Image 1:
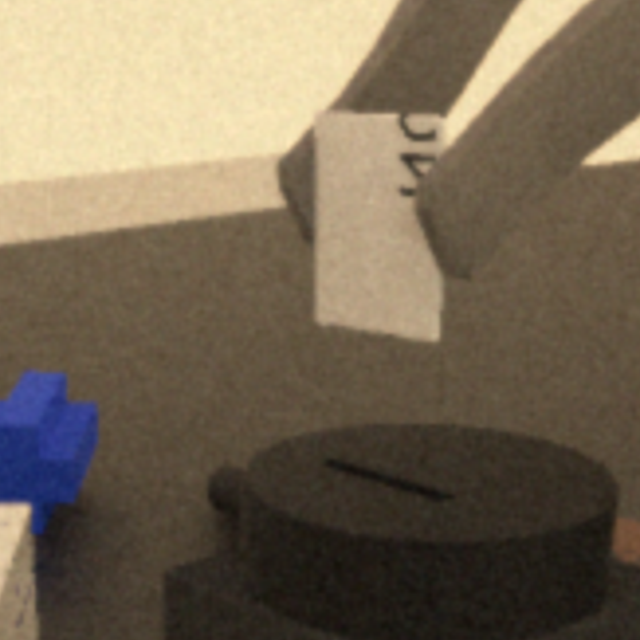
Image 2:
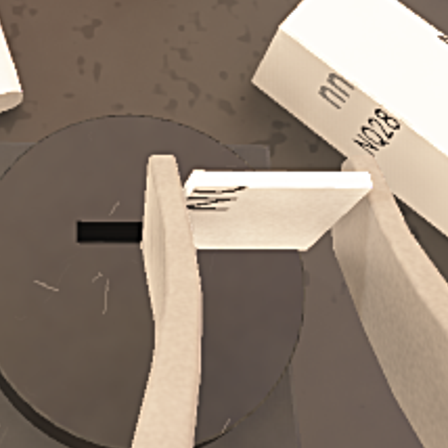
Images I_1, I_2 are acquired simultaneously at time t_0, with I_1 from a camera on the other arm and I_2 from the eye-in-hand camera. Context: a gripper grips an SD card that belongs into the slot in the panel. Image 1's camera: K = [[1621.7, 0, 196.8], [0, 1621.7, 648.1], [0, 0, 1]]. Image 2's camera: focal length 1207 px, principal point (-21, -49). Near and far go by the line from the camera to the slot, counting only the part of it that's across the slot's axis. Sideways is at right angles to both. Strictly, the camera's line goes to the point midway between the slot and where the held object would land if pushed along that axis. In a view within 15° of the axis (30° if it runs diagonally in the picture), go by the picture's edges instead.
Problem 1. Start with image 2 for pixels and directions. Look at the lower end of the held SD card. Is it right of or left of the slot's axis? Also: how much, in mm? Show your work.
Leading end at (230, 242), slot at (150, 233)
Gap along the axis ≈ 20.3 mm
Pushed straight in, it lands at (208, 274)
Its miss has a component of 71.0 px right
Scale that way ≈ 5.96 px/mm
Offset = 71.0 / 5.96 = 11.9 mm
Final answer: 11.9 mm right
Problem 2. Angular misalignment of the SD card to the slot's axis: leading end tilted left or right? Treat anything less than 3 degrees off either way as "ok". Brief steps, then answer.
Leading end at (230, 242)
30 mm back along its center line: (279, 183)
If it were straight, that would be at (271, 183)
The difference has a component of 7.5 px right
At about 7.71 px/mm, that's 7.5 / 7.71 = 1.0 mm
Its top leans asin(1.0 / 30) = 2° that way, so its leading end points left
Final answer: ok
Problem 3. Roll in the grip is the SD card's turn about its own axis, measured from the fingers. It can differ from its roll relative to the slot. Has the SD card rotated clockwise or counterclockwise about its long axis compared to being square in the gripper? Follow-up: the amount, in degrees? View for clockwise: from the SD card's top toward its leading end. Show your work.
Across its leading end, its midline runs from (154, 241) to (305, 243)
Square in the fingers, that would run from (154, 241) to (305, 243)
So it's rolled about 0°
Final answer: 0 degrees
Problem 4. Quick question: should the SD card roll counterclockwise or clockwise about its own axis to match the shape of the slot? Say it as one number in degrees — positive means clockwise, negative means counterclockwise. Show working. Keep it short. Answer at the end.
Across its leading end, its midline runs from (154, 241) to (305, 243)
Matched to the slot, that would run from (154, 240) to (305, 244)
So it's rolled about 1° counterclockwise
Final answer: 1
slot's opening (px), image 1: (385, 479)
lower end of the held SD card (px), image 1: (375, 331)
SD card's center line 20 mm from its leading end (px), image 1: (377, 198)
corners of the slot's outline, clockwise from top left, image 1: (317, 463), (334, 458), (458, 496), (441, 502)
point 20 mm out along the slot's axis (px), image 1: (391, 350)
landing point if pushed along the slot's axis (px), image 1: (371, 456)
